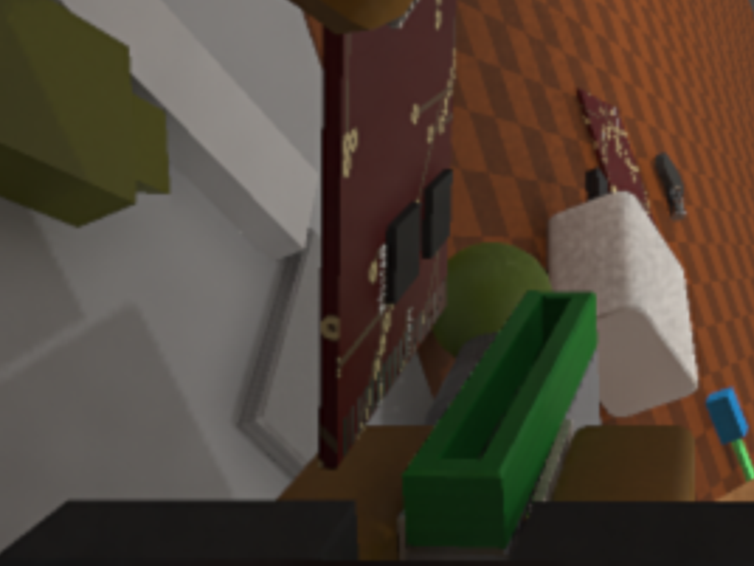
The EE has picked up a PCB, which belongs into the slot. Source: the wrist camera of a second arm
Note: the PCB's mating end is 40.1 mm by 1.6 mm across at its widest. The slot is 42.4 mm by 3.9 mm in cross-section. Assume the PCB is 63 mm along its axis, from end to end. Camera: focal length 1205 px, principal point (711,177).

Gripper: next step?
Tilt the PCB's back end 5° to the left, pivoting on its tip. Turn it 3° clockwise, as seen from its back end. Move the PCB 12 mm to the right and 1 mm away from the viewer. Then guide it straight in.
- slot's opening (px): (516,364)
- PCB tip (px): (391,375)
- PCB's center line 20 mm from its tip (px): (396,183)
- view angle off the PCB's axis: 66°
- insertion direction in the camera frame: [0.01, 0.97, 0.24]
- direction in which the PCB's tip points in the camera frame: [-0.09, 0.97, 0.24]

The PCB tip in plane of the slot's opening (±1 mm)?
yes
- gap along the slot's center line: 0 mm
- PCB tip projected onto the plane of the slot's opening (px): (392,379)
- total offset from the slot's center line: 12 mm
